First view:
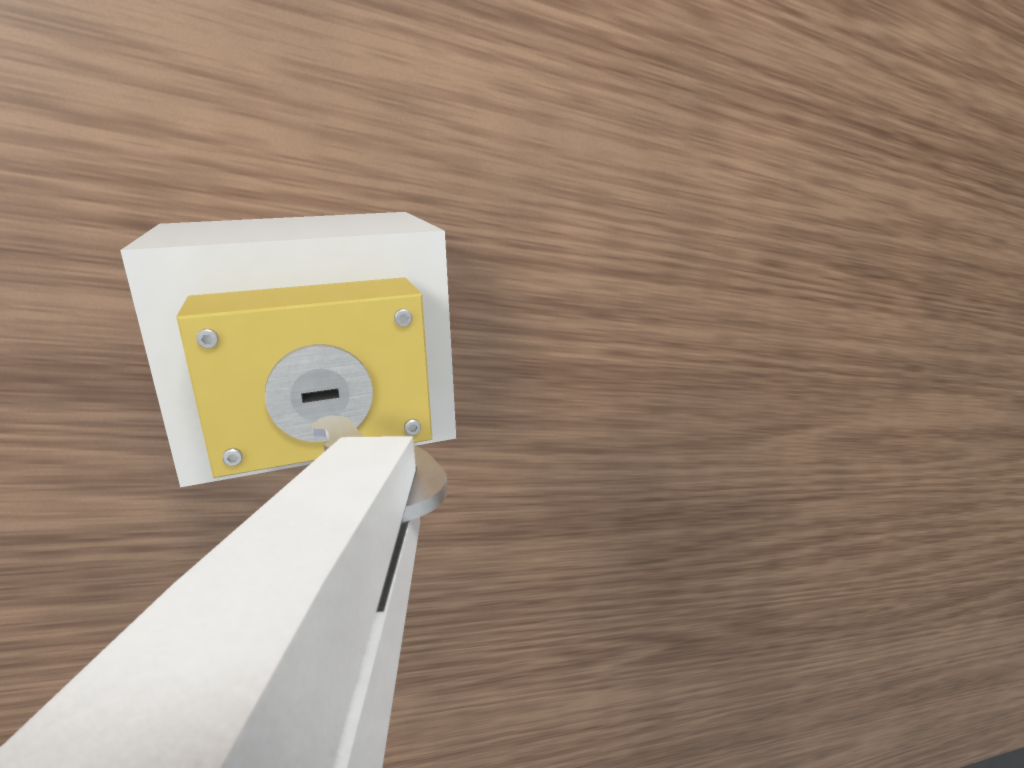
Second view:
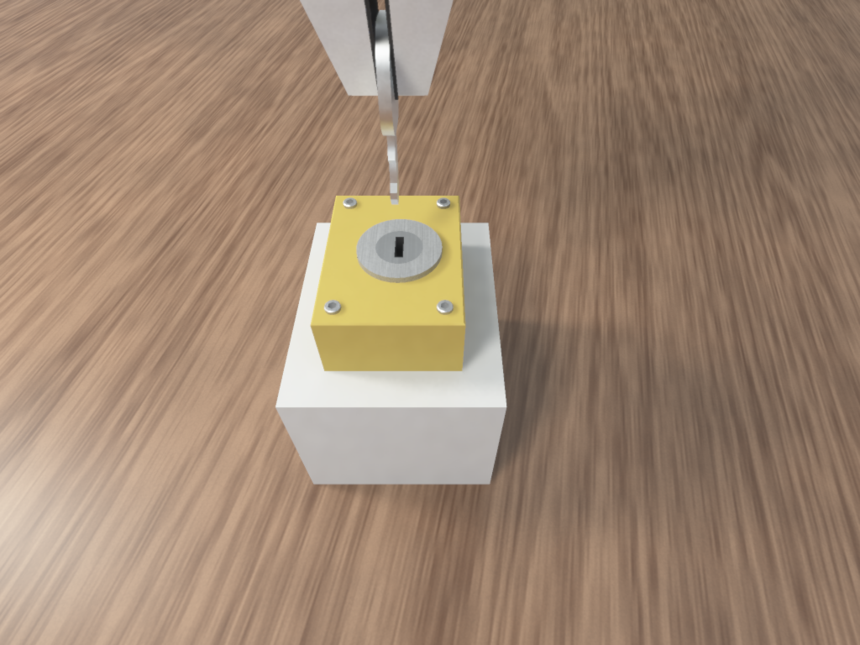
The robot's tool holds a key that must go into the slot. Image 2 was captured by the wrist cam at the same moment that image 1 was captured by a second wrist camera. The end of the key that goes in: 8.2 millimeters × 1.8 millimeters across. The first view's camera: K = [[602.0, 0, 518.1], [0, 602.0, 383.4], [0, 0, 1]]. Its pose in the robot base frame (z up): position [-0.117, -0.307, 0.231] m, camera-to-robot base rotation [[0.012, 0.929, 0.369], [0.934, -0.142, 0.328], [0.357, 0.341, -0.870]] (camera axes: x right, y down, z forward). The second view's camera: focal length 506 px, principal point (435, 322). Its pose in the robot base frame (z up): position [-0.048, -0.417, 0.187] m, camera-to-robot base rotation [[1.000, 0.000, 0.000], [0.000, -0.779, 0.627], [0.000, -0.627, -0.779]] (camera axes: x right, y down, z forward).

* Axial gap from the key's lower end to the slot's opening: 16.2 mm
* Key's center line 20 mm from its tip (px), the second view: (391, 129)

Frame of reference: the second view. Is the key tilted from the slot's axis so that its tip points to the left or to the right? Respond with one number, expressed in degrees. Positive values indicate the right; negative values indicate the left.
-1
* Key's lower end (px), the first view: (326, 420)
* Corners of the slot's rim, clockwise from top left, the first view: (300, 393), (338, 388), (339, 397), (302, 403)
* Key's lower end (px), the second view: (395, 202)
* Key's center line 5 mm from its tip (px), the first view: (332, 428)

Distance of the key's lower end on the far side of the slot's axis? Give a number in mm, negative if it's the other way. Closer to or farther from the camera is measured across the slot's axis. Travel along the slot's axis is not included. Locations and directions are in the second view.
0.2

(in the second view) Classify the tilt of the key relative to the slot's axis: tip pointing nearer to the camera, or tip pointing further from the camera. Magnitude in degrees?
10 degrees nearer

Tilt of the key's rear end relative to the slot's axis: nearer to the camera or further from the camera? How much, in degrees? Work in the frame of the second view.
10 degrees further

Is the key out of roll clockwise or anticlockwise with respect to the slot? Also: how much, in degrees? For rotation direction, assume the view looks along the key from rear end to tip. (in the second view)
0 degrees
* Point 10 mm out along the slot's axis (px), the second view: (397, 220)
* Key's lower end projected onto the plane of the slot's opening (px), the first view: (321, 394)
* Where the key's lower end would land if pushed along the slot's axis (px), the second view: (398, 246)
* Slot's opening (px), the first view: (320, 395)
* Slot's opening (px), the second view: (399, 246)
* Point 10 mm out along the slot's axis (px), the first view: (323, 410)
